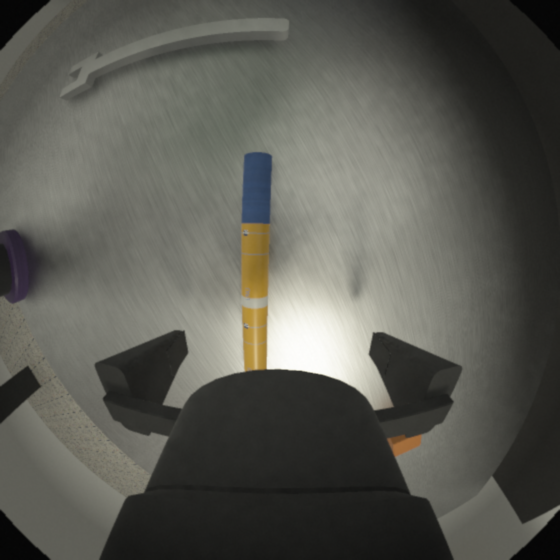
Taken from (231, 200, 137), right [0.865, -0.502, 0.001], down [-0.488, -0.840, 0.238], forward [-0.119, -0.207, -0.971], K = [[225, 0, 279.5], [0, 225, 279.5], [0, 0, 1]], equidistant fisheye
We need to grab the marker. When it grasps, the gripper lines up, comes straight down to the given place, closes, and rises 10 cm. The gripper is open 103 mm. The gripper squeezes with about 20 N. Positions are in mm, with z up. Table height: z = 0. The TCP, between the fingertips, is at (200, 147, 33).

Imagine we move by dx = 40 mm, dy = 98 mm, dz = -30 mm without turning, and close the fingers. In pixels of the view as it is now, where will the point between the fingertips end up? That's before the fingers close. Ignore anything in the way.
(254, 156)

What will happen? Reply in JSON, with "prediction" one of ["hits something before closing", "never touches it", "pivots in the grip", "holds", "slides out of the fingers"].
{"prediction": "holds"}
